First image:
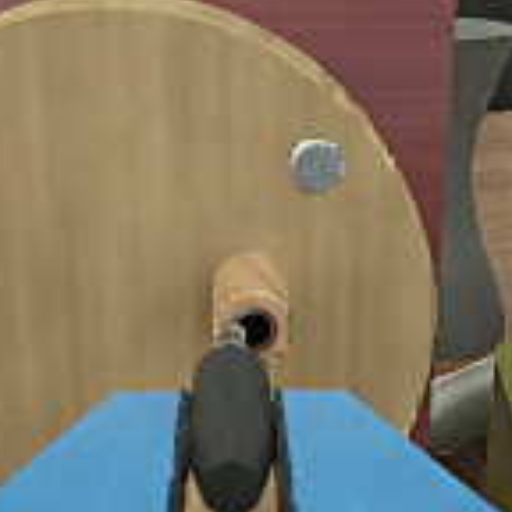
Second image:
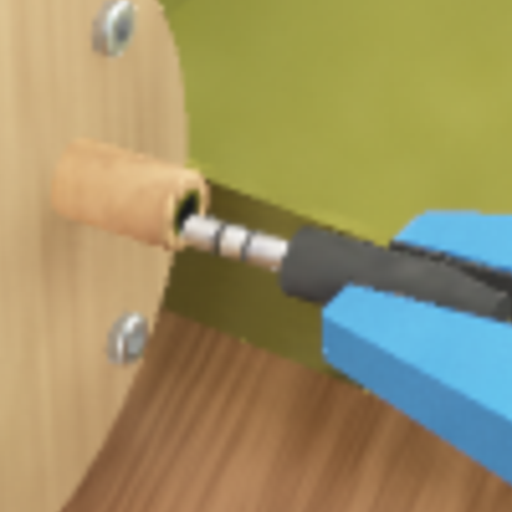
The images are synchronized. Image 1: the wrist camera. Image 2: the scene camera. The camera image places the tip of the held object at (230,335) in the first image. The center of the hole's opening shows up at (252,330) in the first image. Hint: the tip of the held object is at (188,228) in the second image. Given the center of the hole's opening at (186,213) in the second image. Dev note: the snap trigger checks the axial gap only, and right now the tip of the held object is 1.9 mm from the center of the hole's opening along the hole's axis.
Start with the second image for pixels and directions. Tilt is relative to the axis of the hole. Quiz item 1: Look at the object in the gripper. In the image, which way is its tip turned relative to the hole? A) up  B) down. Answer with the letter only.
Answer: B
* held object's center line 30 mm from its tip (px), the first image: (231,448)
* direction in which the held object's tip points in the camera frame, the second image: [-0.74, -0.30, 0.60]
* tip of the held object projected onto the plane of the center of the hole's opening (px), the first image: (230,329)
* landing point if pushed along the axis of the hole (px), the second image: (174,224)
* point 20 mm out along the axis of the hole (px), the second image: (344,264)
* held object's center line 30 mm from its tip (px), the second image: (430,299)
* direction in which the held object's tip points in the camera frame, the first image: [0.00, -0.34, 0.94]
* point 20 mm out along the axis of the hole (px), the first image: (256,403)
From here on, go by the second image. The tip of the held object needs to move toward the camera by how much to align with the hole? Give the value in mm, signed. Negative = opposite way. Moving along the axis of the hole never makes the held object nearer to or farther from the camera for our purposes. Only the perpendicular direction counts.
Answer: -2
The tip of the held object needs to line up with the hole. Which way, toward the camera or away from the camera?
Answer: away
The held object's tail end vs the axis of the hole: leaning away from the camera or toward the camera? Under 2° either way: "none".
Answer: none
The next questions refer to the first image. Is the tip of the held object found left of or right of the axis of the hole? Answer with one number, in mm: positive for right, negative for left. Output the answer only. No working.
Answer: -3
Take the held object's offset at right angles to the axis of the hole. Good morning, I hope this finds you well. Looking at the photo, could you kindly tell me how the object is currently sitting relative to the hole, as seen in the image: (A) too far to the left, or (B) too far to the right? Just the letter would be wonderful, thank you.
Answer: A
